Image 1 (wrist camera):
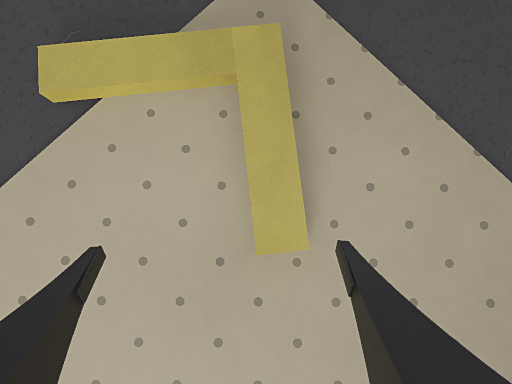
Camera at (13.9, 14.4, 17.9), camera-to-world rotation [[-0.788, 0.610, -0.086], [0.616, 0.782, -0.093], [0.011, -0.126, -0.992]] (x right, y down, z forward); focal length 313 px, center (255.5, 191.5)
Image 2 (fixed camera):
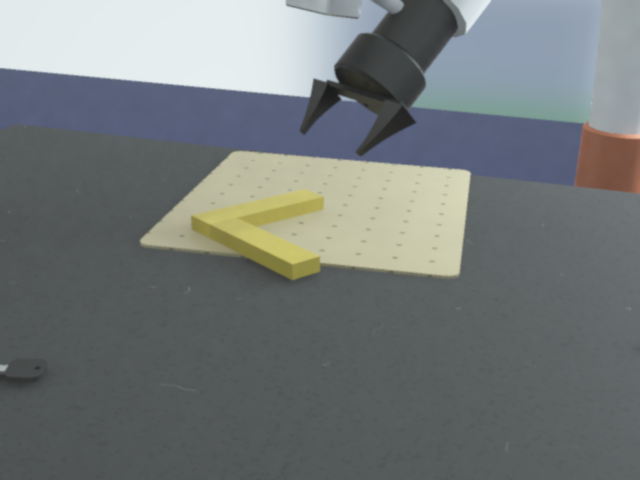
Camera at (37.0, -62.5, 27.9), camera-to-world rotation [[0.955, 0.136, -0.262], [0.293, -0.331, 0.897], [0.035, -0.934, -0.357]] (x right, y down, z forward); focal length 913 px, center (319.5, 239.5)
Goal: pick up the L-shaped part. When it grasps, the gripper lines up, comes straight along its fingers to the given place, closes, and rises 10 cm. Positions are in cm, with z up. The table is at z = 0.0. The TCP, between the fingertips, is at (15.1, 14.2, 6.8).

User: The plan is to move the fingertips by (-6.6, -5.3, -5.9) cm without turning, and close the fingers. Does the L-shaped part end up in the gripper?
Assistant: Yes

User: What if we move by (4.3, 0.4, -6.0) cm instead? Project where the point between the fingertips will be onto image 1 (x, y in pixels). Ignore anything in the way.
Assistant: (171, 300)

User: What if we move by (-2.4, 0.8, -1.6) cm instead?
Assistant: (283, 225)
